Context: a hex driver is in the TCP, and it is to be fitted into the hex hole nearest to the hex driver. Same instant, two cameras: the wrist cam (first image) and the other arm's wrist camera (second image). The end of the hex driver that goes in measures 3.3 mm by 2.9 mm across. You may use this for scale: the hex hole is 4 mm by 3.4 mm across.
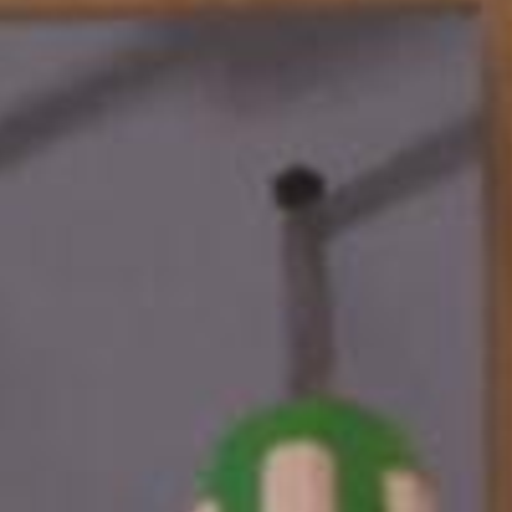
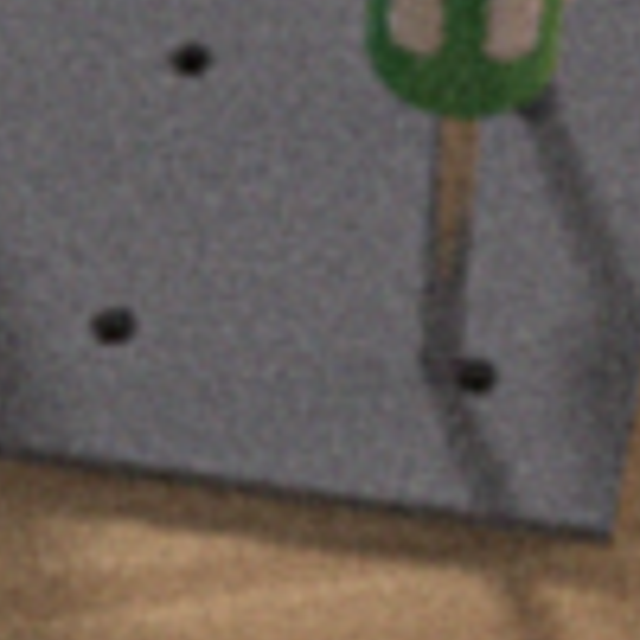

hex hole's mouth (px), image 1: (299,192)
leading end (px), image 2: (438,369)
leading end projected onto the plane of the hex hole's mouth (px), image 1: (302,230)
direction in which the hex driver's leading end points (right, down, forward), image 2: [-0.06, 0.49, 0.87]

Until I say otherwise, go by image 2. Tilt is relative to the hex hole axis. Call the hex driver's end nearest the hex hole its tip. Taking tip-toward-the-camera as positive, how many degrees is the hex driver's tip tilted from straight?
-4 degrees

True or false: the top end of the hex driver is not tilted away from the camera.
True
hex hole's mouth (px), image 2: (475,376)
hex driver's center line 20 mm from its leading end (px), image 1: (307,355)
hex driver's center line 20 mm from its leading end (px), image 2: (450,214)
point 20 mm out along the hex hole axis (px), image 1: (285,334)
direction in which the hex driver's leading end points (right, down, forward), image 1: [-0.03, -0.52, 0.85]
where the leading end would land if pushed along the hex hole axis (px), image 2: (438,371)

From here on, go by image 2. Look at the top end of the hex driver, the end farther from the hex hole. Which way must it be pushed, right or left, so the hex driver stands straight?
Left

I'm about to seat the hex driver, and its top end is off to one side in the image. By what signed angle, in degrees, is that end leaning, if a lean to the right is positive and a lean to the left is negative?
3°
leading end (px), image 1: (302,231)

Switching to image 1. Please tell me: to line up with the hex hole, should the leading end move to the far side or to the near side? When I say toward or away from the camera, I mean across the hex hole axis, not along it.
near side

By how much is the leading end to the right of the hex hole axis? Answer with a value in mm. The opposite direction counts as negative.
0.4
